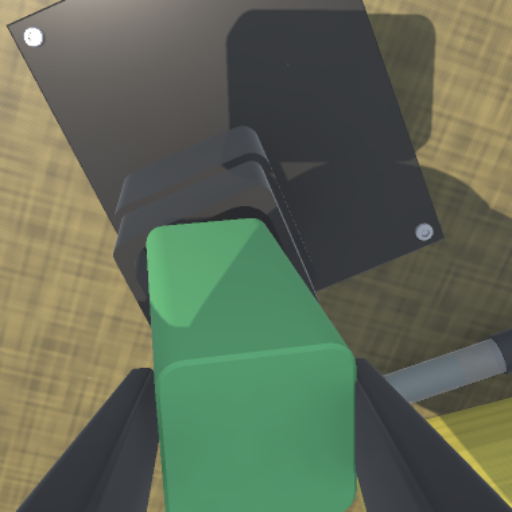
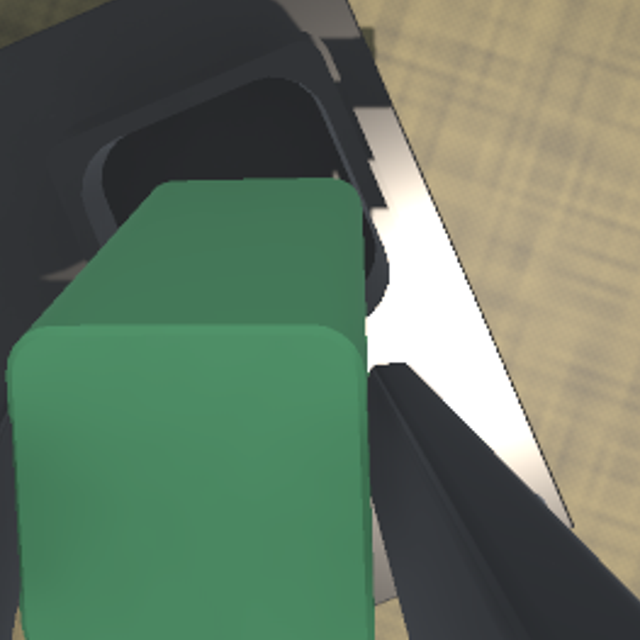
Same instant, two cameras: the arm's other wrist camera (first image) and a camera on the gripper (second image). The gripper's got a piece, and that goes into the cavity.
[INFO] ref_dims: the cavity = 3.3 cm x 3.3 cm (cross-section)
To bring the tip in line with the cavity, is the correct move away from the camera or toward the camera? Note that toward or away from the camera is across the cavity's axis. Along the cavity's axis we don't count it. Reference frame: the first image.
away
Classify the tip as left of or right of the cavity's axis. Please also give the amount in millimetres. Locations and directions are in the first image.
left, 2.4 mm
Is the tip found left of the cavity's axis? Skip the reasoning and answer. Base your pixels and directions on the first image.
yes
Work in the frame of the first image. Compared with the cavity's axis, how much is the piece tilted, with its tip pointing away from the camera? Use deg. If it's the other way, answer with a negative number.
5
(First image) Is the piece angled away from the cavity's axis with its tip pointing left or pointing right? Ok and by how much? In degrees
left, 5°
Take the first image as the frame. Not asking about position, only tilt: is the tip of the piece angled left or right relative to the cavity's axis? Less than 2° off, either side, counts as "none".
left
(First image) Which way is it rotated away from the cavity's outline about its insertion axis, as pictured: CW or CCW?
CW
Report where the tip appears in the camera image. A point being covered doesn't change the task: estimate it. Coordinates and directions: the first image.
(210, 278)
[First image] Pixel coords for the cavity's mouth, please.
(221, 286)
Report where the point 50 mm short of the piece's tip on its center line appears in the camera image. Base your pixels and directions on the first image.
(248, 403)
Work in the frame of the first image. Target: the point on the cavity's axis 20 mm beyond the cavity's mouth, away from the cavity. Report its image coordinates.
(226, 332)
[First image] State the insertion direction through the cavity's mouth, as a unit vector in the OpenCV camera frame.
[-0.08, -0.32, 0.95]
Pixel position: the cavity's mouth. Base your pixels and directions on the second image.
(234, 231)
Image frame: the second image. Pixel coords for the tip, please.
(256, 284)
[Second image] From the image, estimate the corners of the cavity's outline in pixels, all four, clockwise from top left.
(64, 161), (303, 59), (408, 302), (165, 402)
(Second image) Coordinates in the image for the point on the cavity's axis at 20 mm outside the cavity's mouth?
(230, 254)
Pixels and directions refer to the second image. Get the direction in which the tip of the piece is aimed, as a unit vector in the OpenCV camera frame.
[0.14, -0.08, 0.99]
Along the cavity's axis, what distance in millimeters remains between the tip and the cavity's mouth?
7.0 mm
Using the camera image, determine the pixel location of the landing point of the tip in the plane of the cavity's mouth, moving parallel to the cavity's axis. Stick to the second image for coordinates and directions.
(256, 275)
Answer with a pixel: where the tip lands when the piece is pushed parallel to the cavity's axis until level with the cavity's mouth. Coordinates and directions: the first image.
(209, 265)
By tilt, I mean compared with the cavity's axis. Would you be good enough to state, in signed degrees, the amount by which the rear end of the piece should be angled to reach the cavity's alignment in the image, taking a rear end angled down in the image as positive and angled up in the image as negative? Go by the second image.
-5°
